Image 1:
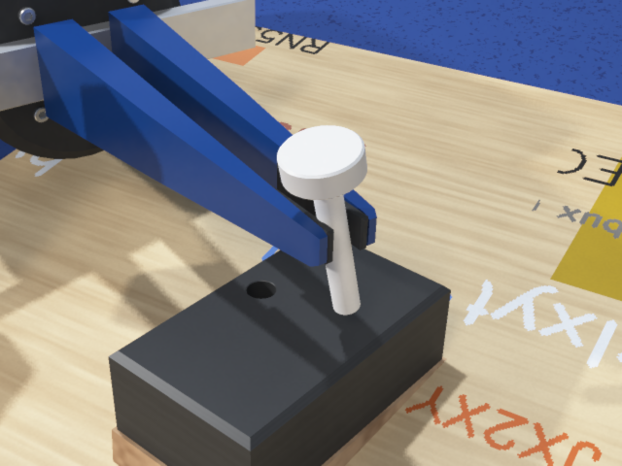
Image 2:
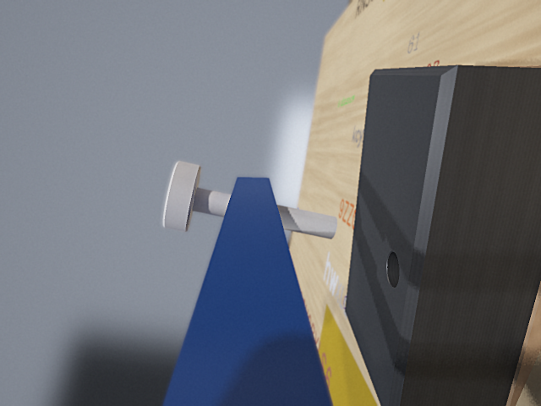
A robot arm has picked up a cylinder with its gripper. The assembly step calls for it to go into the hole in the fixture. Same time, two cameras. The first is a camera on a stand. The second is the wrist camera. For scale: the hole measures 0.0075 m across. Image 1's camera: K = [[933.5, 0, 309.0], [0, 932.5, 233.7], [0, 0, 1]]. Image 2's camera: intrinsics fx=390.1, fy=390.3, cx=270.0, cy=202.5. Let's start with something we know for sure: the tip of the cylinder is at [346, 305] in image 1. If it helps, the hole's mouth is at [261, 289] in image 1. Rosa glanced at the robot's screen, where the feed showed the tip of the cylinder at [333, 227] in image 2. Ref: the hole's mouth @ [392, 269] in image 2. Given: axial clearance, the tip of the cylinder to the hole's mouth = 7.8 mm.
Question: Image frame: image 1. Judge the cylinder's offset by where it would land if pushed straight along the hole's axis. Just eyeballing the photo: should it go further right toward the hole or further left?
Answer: It should go further left.
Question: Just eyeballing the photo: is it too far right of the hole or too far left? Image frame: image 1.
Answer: It's too far right.
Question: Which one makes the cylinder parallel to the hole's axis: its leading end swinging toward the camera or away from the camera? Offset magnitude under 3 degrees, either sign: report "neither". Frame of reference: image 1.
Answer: Toward
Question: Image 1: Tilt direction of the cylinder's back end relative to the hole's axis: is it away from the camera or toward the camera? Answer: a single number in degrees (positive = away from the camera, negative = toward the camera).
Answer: -8
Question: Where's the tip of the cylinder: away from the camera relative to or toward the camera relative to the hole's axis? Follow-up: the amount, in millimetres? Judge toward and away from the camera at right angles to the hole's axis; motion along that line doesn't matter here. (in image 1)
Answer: Toward, 16 mm
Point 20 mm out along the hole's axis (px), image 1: [260, 222]
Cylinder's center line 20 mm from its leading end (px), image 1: [335, 241]
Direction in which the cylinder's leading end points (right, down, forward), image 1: [0.15, 0.75, 0.64]
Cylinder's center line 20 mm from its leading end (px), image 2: [263, 213]
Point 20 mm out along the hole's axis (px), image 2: [299, 268]
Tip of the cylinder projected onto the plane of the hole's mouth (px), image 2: [360, 228]
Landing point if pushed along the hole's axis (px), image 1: [345, 330]
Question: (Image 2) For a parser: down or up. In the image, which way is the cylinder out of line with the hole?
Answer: up
